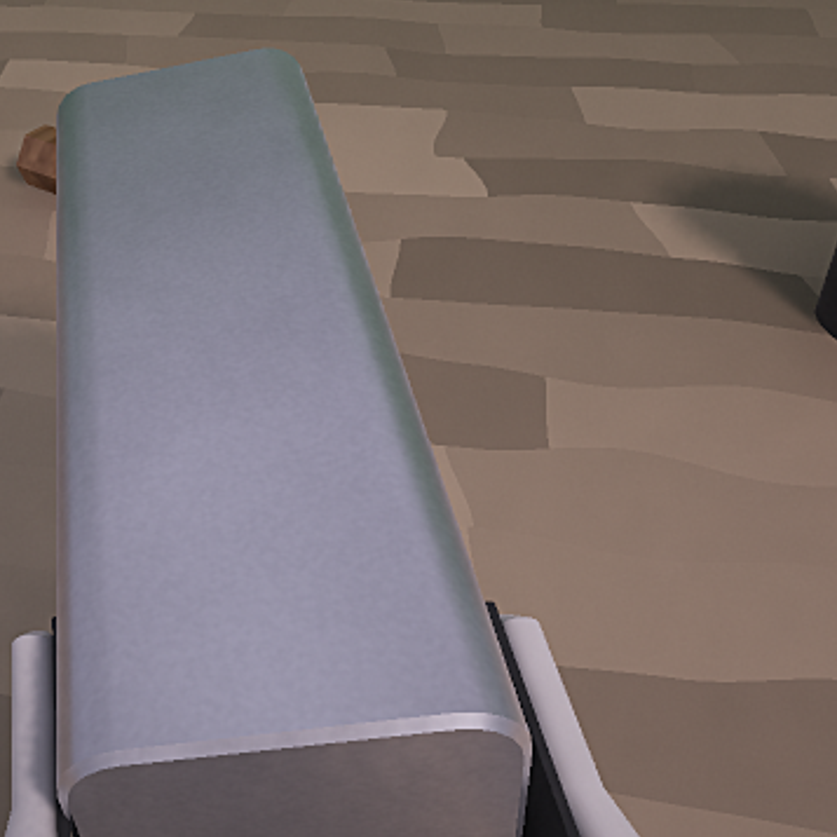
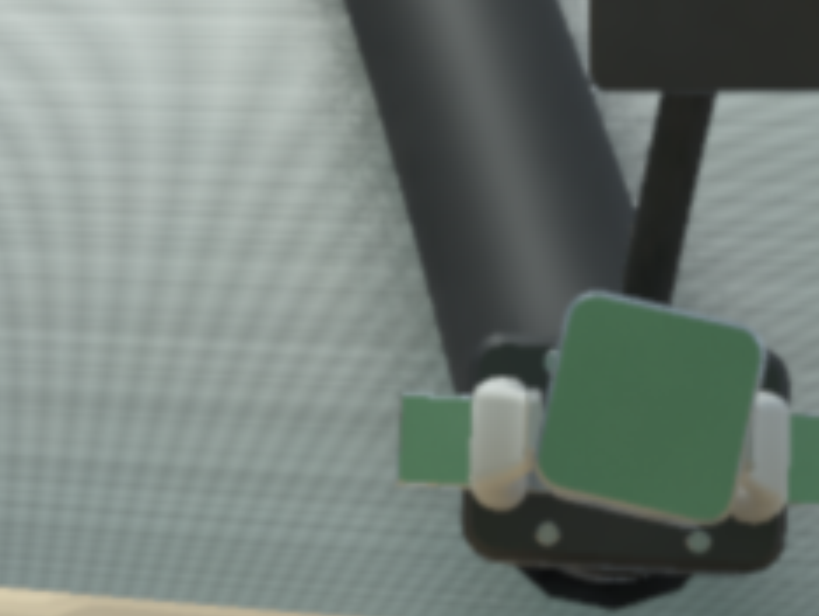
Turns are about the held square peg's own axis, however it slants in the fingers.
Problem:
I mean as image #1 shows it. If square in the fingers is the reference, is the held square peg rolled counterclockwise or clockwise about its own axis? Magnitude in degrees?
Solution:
Counterclockwise, 10°

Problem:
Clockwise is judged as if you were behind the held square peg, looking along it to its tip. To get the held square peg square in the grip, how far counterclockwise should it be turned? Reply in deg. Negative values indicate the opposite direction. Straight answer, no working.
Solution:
-10

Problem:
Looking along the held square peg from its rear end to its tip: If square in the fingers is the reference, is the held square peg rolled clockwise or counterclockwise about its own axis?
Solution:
Counterclockwise

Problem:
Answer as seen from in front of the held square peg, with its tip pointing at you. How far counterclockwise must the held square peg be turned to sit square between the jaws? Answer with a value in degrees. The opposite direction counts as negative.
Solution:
+10
